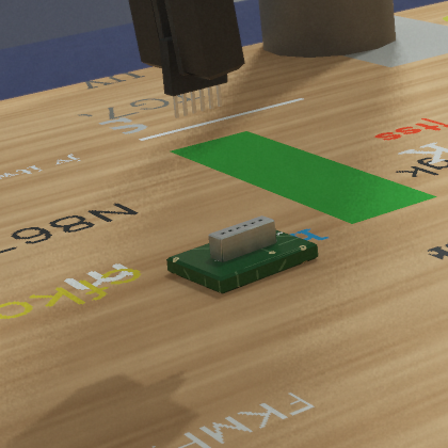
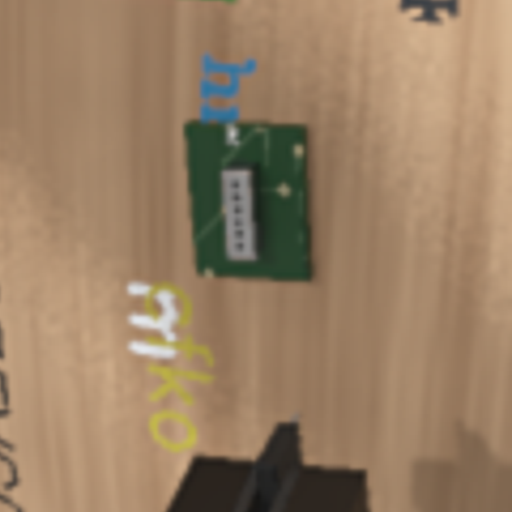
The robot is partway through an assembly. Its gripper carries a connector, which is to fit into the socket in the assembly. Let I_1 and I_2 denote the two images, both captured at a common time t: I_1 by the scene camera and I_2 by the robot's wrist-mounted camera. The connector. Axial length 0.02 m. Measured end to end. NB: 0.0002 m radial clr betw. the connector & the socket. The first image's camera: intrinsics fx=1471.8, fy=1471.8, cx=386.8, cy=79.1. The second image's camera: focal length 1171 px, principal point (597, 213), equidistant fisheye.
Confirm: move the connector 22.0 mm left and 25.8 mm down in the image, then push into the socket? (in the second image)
No. That move goes the wrong way. Shift the connector 22.0 mm left and 25.8 mm up in the image. Then push it straight in.
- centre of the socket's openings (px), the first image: (241, 226)
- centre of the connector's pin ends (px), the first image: (198, 111)
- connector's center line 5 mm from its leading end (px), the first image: (196, 92)
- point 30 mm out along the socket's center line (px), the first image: (231, 120)
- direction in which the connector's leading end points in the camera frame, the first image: [0.06, 0.97, 0.24]
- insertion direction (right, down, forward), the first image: [0.07, 0.97, 0.25]
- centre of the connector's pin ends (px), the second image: (301, 446)
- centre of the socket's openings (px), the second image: (237, 216)
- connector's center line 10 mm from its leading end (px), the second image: (286, 477)
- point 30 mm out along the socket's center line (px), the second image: (184, 275)
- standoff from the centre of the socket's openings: 42.0 mm
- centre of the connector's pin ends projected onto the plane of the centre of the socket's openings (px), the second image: (354, 339)
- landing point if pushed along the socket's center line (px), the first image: (215, 273)
